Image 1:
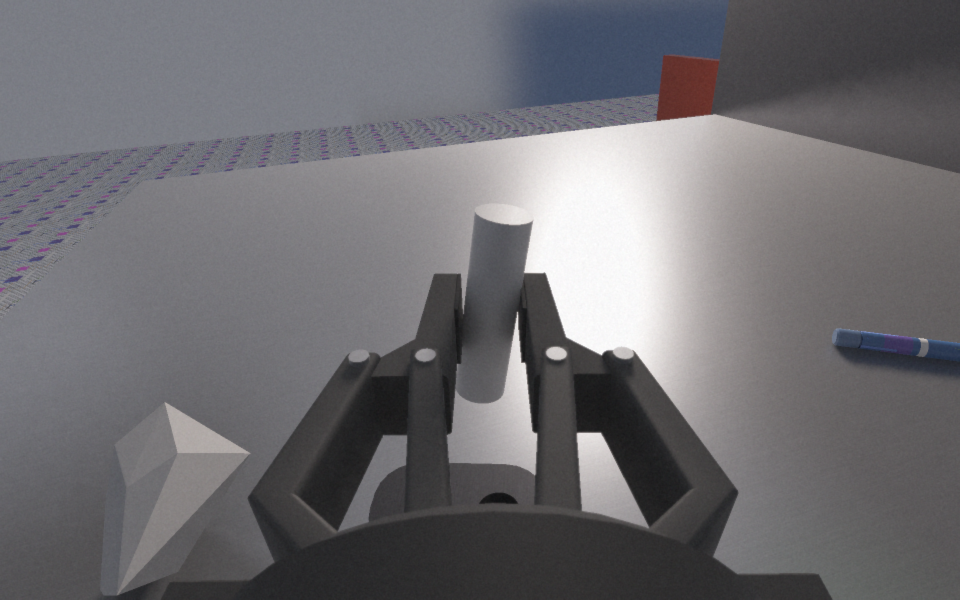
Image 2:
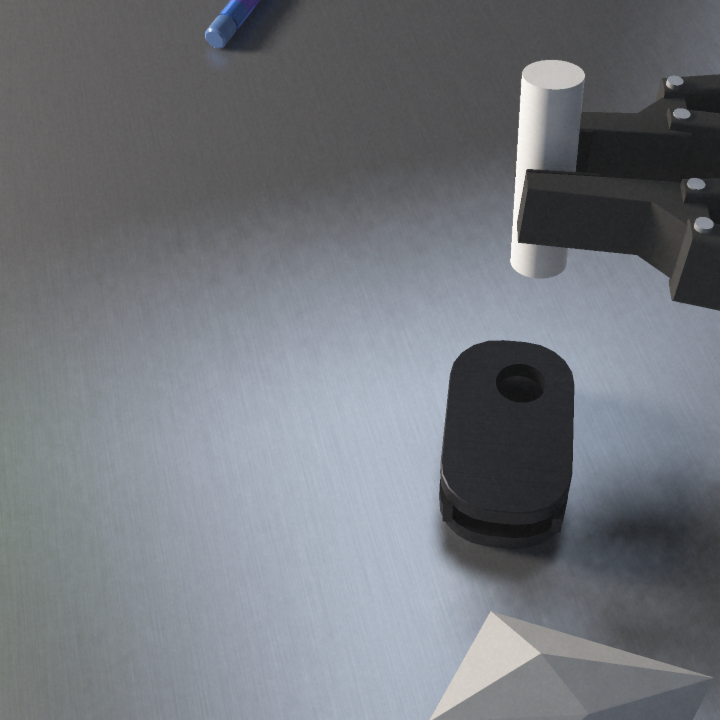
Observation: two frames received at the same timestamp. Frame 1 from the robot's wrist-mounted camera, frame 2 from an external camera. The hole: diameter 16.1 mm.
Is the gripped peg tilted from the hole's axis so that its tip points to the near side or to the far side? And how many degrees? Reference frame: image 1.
0°
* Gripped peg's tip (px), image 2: [538, 261]
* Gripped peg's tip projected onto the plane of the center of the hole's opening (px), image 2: [522, 392]

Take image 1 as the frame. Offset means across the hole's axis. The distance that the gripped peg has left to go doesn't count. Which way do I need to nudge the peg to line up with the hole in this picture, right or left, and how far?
Right, 3.7 mm

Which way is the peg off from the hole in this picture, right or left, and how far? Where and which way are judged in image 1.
Left, 3.7 mm
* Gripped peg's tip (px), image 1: [479, 387]
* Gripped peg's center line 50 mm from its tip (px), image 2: [550, 105]
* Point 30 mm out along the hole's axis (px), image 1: [495, 452]
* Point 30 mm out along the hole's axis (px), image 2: [528, 321]
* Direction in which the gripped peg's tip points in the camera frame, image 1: [-0.12, 0.87, 0.49]
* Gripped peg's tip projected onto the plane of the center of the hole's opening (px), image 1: [488, 510]
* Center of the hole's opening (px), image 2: [520, 383]

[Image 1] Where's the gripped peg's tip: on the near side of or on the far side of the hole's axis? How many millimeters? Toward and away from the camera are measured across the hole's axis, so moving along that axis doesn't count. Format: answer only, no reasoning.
Near side, 0.3 mm
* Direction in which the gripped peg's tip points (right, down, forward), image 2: [0.03, 0.77, 0.64]
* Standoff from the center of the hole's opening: 59.5 mm
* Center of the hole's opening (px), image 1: [498, 509]

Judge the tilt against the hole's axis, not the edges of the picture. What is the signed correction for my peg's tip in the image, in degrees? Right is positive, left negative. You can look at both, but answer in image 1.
10°

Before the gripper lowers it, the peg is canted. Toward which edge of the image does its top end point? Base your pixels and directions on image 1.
Right
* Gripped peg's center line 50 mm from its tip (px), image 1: [500, 243]

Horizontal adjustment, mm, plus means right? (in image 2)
-0.9 mm
